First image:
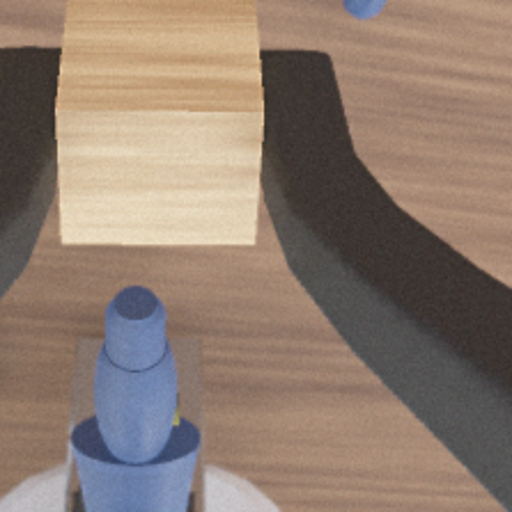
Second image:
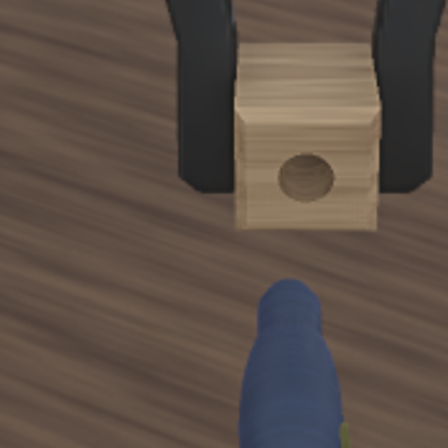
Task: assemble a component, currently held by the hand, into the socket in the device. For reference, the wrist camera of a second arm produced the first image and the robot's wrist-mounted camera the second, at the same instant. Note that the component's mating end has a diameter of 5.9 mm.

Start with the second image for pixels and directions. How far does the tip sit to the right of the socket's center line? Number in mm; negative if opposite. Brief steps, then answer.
Tip at [289, 296], socket at [306, 178]
Gap along the axis ≈ 17.2 mm
Pushed straight in, it lands at [287, 187]
Its miss has a component of 18.6 px to the left
Scale that way ≈ 9.16 px/mm
Offset = 18.6 / 9.16 = 2.0 mm
So: -2.0
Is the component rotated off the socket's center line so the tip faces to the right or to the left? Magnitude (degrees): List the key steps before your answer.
Tip at [289, 296]
10 mm back along its center line: [290, 379]
If it were straight, that would be at [290, 379]
The difference has a component of 0.0 px to the right
At about 11.86 px/mm, that's 0.0 / 11.86 = 0.0 mm
Its tail end leans asin(0.0 / 10) = 0° that way
So: 0°
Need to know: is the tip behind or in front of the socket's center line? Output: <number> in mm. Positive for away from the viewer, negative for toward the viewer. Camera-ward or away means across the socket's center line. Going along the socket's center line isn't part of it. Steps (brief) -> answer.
The second image: tip at [289, 296], socket at [306, 178]
The first image: tip at [135, 302], socket at [157, 184]
Let g be the gap along the axis, d the offset away from the second image's camera, and s the offset to the right in the second image
s ≈ -2.0 mm
In the second image it looks 10.6 mm out along the axis: 0.57 g + 0.82 d + 0.01 s = 10.6
In the first image it looks 11.2 mm out along the axis: 0.7 g - 0.71 d + 0.02 s = 11.2
Solving: g = 17.1 mm, d = 1.0 mm
So: 1.0
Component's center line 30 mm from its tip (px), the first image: [135, 484]
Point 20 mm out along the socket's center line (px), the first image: [156, 331]
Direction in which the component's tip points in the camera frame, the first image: [0.02, -0.82, -0.57]
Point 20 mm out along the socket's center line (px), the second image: [311, 307]
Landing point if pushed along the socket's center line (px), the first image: [135, 174]
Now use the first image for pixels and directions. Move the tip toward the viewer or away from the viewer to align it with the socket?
Toward
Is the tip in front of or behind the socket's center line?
Behind
